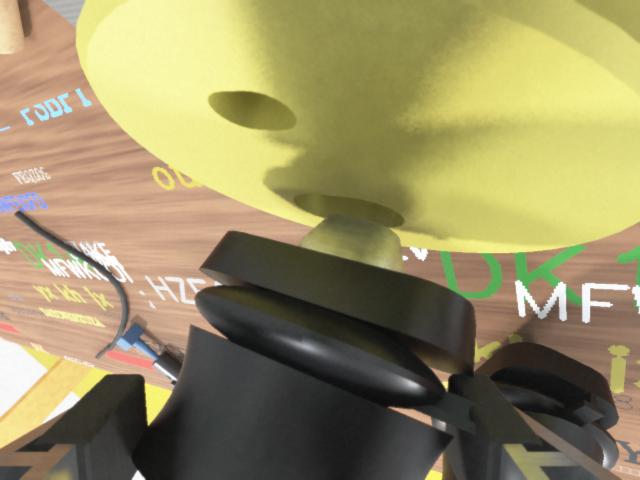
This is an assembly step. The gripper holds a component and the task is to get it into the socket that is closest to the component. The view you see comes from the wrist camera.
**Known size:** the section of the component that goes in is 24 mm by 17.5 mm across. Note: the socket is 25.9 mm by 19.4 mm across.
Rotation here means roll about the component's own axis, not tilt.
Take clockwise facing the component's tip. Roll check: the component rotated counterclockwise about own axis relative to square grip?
No
